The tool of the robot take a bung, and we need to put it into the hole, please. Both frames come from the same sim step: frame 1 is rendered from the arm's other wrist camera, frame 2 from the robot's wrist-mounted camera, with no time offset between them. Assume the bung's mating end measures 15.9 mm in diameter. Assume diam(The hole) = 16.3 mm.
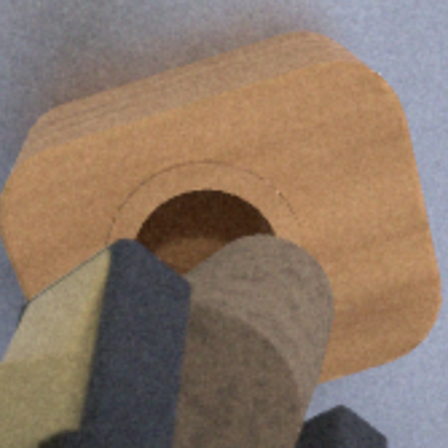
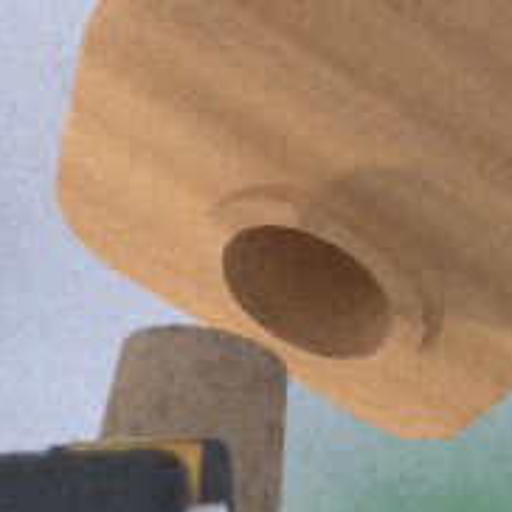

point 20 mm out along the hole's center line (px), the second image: (206, 486)
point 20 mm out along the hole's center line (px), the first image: (218, 332)
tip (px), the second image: (205, 362)
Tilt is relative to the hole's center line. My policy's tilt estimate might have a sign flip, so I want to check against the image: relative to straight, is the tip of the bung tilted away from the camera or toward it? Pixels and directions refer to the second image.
The tip is tilted toward the camera.
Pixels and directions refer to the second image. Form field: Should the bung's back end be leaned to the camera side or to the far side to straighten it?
The back end should be leaned 6° to the camera side.
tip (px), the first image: (266, 303)
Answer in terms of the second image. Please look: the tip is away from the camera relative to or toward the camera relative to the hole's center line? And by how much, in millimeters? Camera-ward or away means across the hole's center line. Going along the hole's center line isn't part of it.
2.1 mm toward
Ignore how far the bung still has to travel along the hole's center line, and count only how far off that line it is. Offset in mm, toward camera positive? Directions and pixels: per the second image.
2.1 mm
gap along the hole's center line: 11.4 mm
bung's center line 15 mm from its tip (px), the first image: (226, 361)
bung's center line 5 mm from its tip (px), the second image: (195, 420)
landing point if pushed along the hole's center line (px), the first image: (255, 267)
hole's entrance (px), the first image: (206, 264)
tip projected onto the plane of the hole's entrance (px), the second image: (263, 255)
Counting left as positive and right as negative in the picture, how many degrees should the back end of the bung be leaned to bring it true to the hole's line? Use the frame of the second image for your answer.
18°
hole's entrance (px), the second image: (306, 296)
